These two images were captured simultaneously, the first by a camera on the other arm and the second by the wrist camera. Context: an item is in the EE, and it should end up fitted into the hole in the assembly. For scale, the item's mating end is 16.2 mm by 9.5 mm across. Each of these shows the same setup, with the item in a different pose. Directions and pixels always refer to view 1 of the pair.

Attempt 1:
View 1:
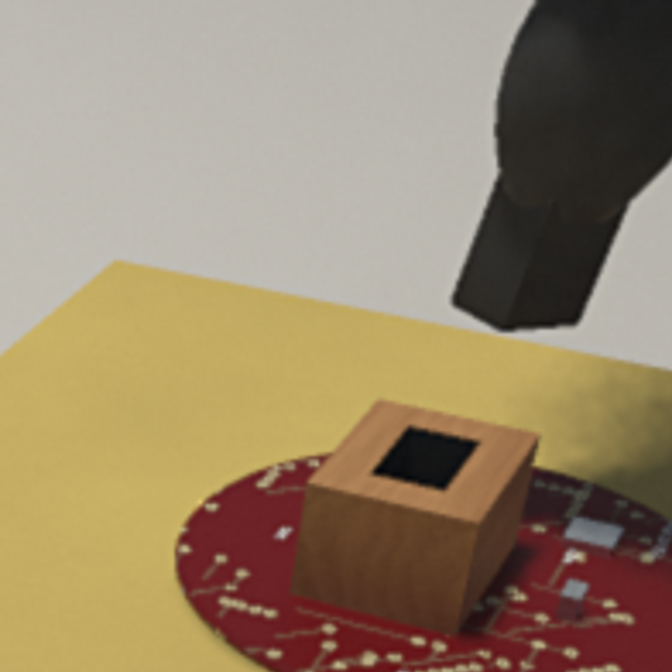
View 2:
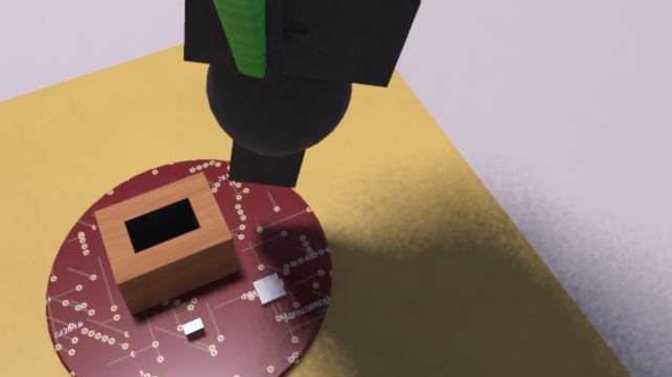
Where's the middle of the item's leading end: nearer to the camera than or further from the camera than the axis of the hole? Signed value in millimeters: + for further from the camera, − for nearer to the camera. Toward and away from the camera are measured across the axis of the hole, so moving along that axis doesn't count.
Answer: +26

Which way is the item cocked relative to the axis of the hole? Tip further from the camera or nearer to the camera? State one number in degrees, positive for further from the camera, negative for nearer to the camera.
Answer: -5

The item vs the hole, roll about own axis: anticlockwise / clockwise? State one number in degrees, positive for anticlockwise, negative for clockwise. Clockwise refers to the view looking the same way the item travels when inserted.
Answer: -27

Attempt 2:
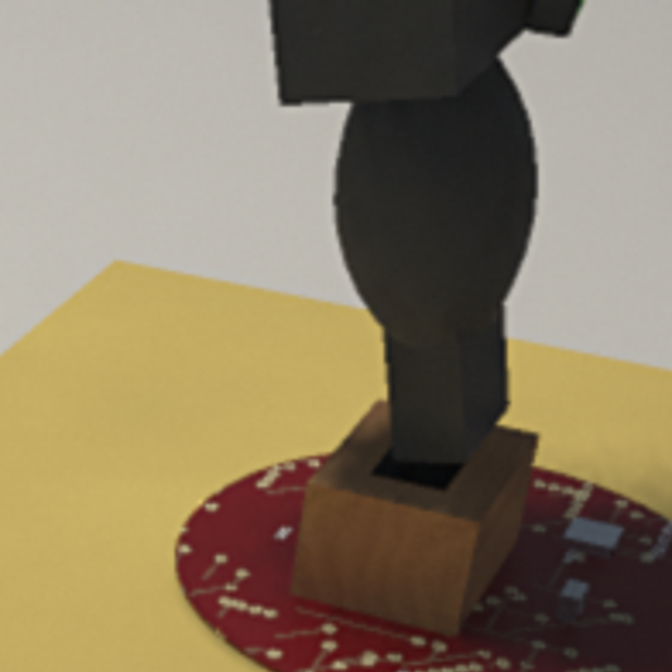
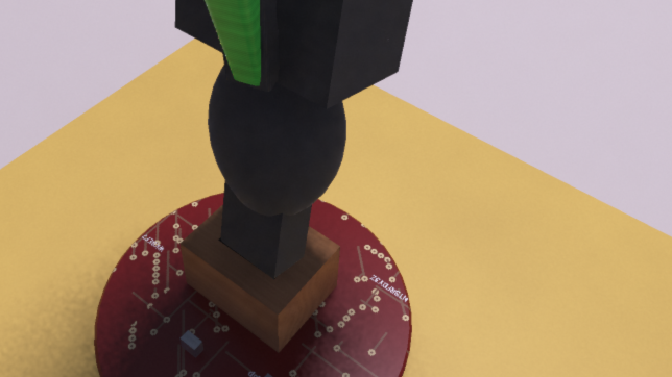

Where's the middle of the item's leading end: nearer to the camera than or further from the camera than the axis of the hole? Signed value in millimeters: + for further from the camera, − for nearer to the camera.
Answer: +2

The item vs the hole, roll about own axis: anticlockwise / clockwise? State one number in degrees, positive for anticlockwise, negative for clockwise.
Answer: -4

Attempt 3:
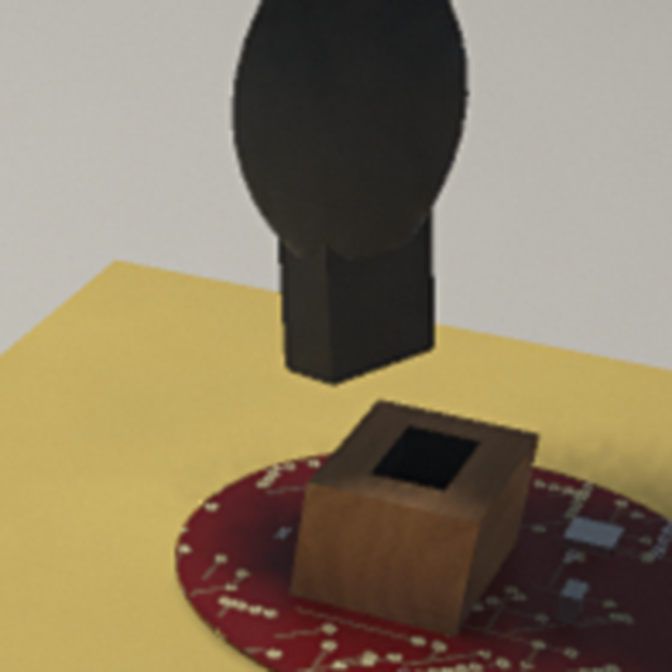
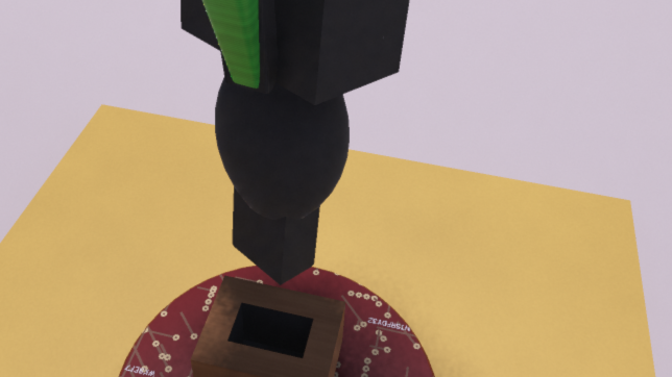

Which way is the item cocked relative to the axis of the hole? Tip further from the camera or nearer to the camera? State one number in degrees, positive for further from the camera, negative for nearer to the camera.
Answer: -3

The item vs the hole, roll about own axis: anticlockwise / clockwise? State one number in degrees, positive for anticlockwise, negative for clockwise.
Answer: -33

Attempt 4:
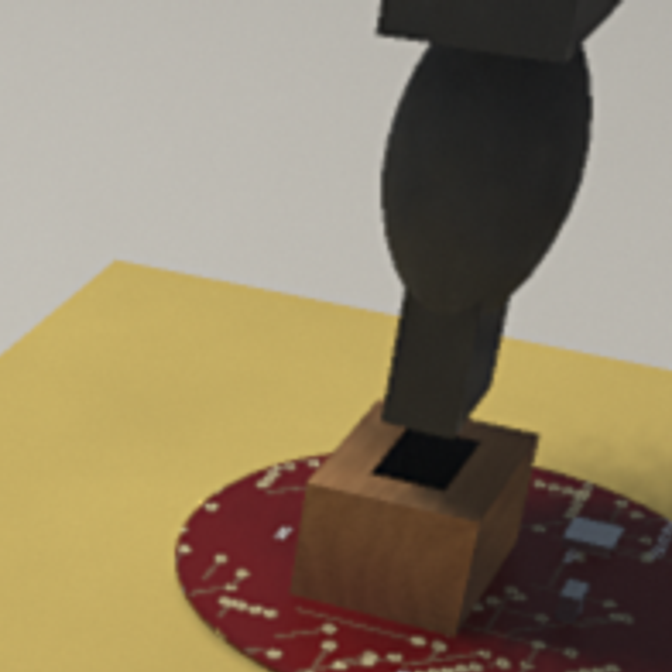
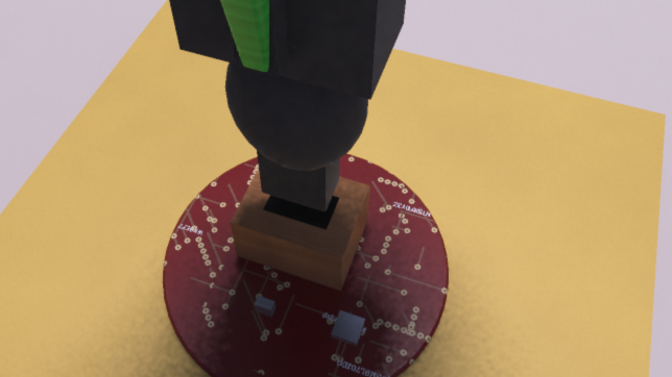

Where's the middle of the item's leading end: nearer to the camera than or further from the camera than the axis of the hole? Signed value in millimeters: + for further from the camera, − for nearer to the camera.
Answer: 0

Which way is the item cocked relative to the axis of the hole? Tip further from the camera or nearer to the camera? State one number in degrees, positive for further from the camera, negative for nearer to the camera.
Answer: 0

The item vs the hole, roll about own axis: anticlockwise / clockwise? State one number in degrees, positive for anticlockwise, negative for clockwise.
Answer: 0

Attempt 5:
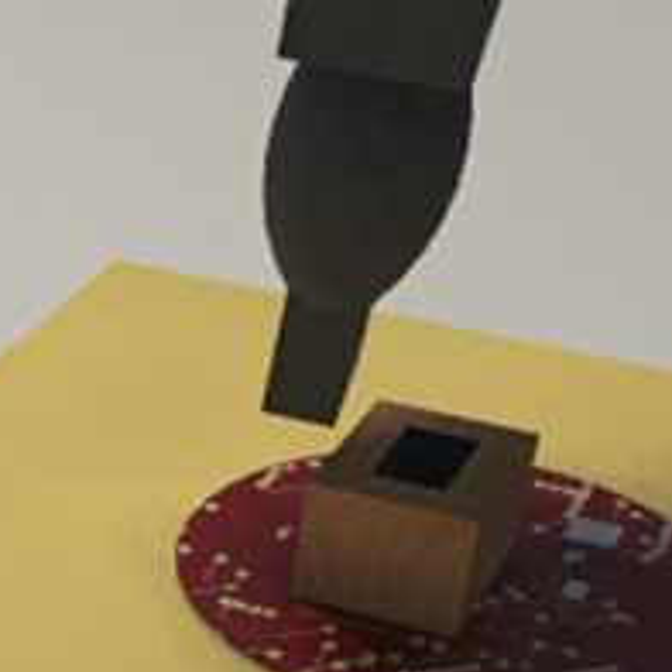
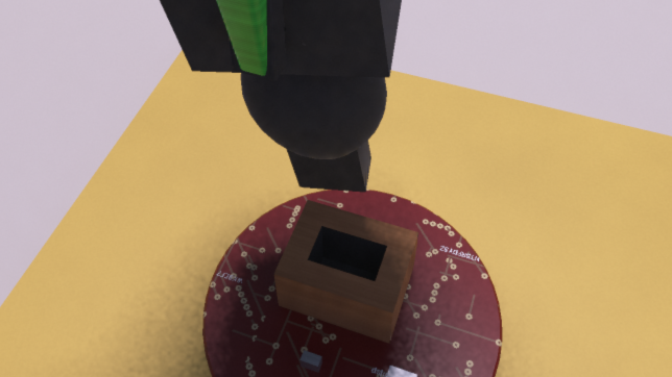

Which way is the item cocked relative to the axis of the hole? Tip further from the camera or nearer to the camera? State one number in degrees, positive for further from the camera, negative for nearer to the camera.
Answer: +7

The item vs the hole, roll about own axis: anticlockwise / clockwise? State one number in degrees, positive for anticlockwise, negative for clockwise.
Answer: +10

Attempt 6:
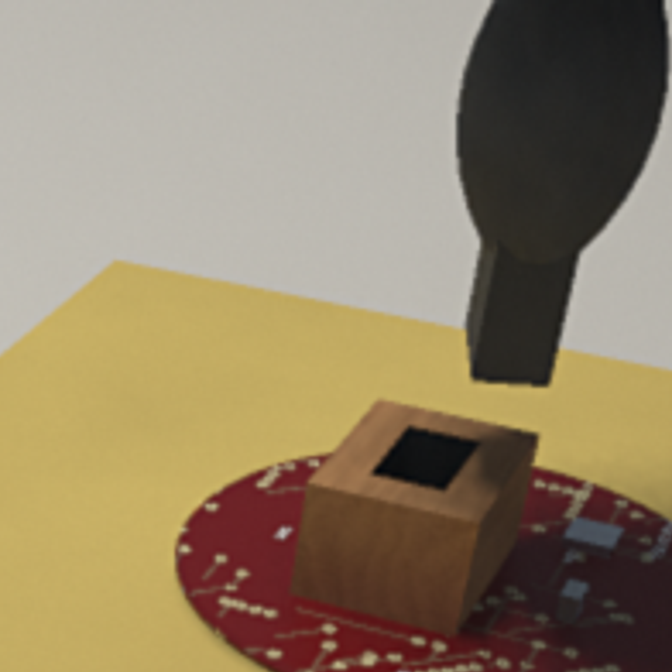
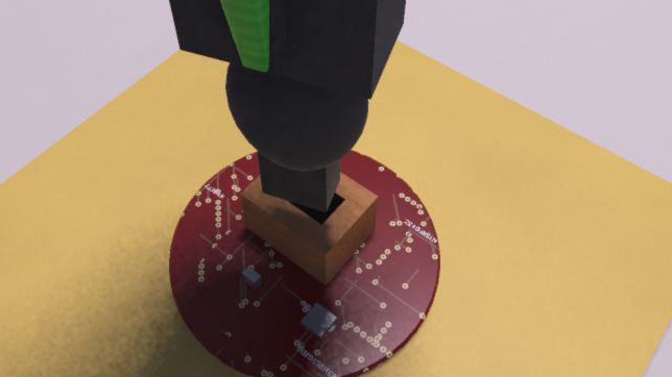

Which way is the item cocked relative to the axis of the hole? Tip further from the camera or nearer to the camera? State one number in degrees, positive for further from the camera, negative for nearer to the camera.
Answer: +1

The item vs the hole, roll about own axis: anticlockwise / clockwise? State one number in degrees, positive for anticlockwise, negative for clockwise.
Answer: +19
